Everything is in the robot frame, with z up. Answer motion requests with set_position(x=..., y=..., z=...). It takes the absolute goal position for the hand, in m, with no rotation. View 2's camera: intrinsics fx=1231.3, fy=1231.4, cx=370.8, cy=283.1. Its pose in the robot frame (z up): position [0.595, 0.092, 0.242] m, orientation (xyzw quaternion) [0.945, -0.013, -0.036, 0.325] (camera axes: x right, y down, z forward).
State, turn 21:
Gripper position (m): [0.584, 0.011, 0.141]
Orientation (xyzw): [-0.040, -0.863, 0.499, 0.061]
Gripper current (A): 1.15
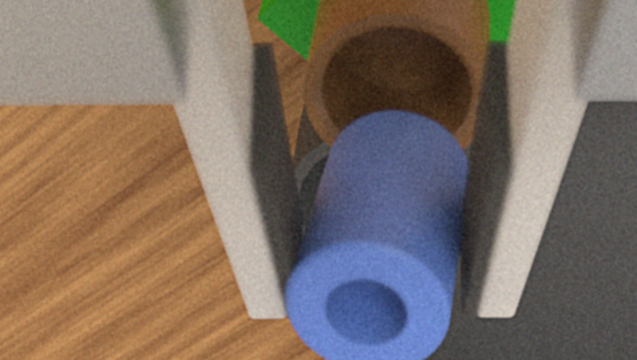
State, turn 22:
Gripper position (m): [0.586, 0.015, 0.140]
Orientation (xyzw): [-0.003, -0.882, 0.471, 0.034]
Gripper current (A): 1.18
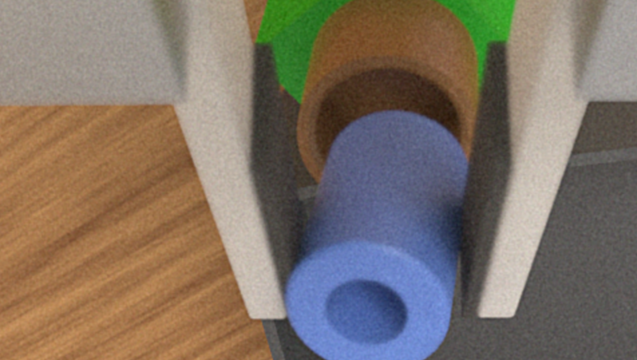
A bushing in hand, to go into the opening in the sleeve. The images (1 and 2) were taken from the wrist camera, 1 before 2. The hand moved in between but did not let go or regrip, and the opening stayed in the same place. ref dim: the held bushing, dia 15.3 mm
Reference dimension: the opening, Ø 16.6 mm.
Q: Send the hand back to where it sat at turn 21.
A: set_position(x=0.584, y=0.011, z=0.141)
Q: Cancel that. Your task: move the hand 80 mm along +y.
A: set_position(x=0.586, y=0.095, z=0.140)
